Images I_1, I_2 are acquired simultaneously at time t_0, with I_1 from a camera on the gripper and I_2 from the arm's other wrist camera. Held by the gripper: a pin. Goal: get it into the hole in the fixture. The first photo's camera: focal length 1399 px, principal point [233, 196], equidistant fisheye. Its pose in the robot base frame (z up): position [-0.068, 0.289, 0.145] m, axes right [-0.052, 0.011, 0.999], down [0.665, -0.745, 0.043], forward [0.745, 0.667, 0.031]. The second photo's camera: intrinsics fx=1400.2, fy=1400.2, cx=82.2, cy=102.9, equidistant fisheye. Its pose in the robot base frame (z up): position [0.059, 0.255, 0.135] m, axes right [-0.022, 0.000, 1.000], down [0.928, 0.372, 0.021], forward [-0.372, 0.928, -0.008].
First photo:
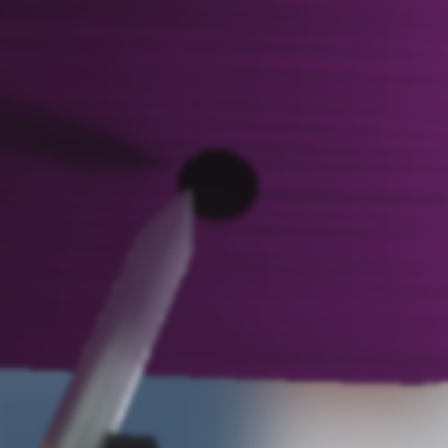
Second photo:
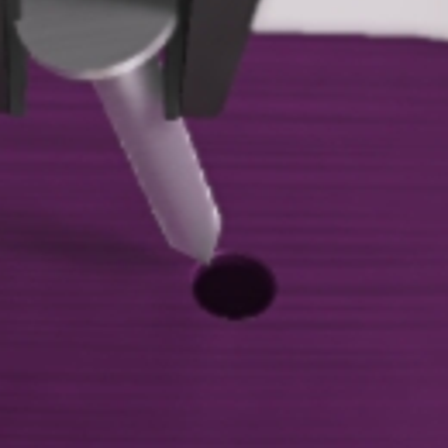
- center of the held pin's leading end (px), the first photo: [187, 193]
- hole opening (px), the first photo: [216, 186]
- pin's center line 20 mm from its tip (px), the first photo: [120, 345]
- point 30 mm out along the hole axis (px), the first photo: [215, 367]
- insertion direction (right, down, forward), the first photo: [-0.01, -0.45, 0.89]
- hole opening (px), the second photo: [233, 284]
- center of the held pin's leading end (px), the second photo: [206, 260]
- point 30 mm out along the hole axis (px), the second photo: [269, 44]
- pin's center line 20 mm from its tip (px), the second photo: [162, 156]
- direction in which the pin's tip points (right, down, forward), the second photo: [0.24, 0.49, 0.84]
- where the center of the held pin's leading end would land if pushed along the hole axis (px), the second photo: [204, 278]
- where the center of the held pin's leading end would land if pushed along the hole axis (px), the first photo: [188, 179]
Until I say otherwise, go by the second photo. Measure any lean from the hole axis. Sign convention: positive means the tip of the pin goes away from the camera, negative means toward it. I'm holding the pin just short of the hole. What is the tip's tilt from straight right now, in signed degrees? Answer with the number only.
15.2
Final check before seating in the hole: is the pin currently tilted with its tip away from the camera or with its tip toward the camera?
It is tilted with its tip 15.2° away from the camera.
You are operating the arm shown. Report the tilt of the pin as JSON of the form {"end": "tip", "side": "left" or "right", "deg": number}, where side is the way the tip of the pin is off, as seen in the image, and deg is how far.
{"end": "tip", "side": "right", "deg": 12.1}
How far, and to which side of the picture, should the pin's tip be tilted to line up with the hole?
12.1° to the left
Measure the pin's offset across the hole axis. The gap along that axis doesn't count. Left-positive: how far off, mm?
3 mm
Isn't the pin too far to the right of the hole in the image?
No
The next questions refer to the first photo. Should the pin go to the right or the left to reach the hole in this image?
The right
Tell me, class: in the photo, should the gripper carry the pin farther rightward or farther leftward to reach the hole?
It should carry it farther rightward.
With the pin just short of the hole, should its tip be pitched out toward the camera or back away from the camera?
Back away from the camera
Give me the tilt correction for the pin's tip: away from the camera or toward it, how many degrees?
Away from the camera, 12.8°
